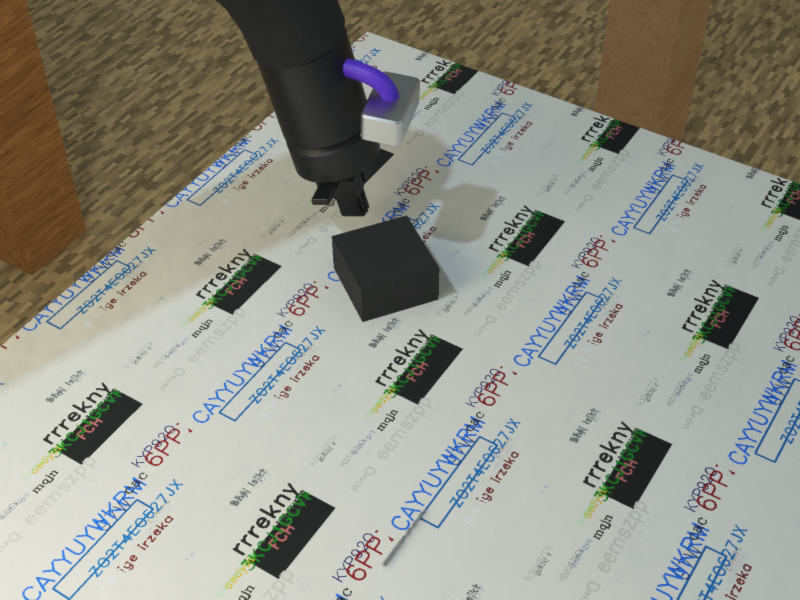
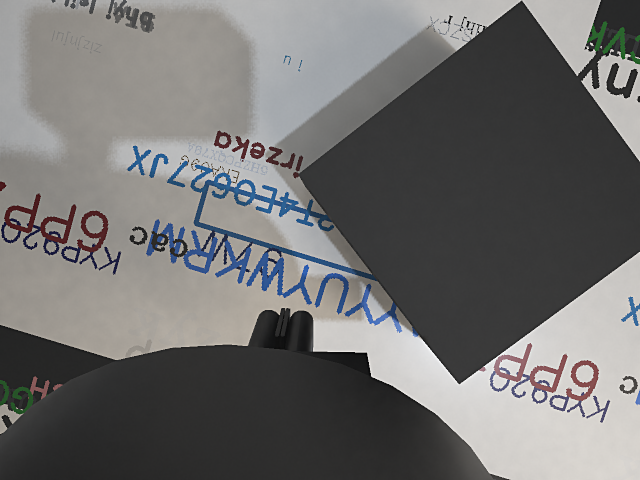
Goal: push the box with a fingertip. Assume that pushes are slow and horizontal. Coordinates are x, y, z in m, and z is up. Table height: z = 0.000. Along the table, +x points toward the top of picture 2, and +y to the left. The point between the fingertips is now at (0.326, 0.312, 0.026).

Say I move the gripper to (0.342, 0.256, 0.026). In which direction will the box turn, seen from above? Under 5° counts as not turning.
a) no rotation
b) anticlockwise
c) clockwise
b

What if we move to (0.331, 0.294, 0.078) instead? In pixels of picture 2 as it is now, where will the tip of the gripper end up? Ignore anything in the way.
(374, 430)

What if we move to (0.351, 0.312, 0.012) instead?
(288, 249)

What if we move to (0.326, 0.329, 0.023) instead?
(226, 341)
